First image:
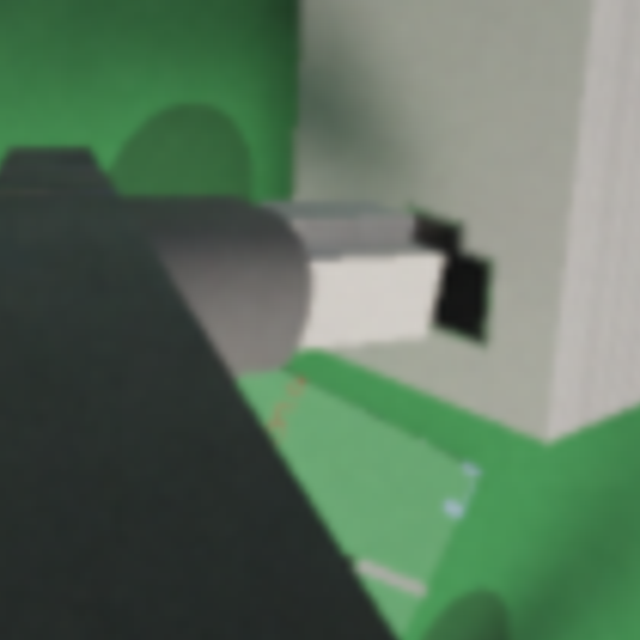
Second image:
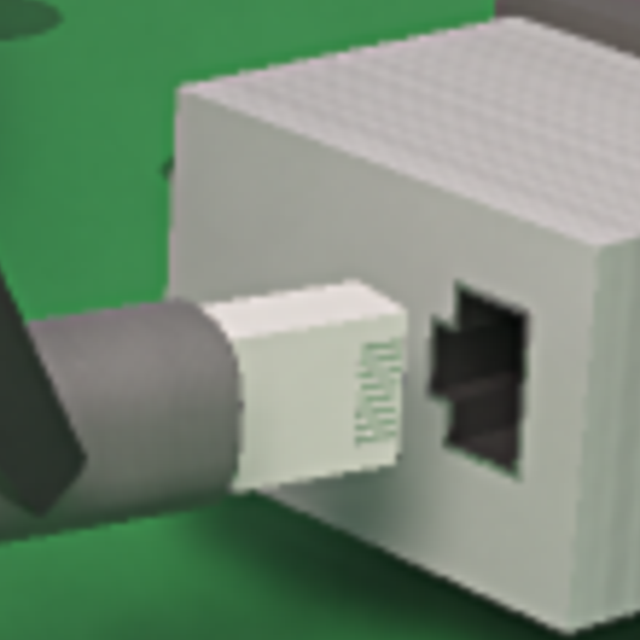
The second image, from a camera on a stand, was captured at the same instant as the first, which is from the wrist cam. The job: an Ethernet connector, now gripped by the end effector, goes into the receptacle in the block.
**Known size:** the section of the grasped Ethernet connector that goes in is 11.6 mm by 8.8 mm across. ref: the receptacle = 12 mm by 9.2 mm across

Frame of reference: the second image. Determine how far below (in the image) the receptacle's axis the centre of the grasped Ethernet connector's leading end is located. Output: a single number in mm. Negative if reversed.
-3
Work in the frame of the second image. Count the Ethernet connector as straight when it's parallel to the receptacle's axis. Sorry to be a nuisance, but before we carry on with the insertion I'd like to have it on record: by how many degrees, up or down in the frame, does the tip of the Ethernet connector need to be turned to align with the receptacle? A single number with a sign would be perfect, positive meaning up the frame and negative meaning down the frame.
+4°
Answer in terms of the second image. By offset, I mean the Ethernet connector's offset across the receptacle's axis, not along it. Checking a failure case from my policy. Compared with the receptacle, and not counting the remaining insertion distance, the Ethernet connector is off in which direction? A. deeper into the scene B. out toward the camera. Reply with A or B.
A
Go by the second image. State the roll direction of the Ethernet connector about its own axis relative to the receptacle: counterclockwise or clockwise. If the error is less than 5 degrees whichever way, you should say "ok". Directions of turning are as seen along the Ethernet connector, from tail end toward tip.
ok
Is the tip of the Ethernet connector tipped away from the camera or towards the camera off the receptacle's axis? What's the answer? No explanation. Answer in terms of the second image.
towards
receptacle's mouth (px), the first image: x=430, y=283
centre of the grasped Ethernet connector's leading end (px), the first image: x=380, y=274
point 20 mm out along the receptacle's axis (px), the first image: x=256, y=340
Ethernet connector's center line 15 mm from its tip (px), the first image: x=245, y=283
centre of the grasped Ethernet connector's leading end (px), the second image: x=379, y=371
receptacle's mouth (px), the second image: x=487, y=380
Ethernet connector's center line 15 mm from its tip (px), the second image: x=199, y=402
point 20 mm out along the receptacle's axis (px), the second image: x=280, y=435
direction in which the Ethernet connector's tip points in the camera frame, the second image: [0.89, -0.15, 0.43]
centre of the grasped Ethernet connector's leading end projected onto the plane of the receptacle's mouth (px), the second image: x=460, y=351
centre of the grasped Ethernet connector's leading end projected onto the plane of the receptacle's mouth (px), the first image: x=445, y=253
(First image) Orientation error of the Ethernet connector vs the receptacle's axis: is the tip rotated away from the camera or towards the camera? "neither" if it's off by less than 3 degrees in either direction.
away
